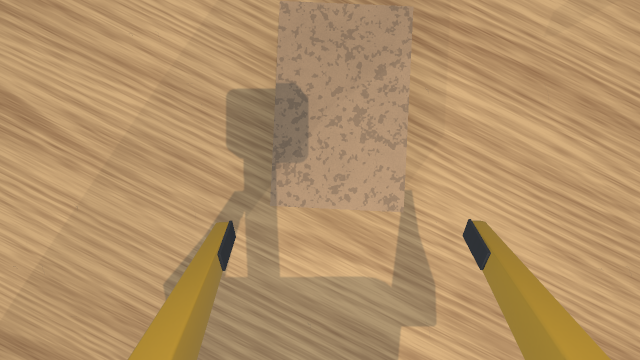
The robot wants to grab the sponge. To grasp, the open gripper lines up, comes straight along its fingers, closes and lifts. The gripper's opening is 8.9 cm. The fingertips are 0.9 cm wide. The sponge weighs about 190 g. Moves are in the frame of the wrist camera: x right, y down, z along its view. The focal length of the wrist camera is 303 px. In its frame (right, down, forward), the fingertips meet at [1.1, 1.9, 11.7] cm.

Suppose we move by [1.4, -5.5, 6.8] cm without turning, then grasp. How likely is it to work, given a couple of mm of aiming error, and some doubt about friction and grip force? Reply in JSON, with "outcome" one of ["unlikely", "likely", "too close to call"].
{"outcome": "unlikely"}
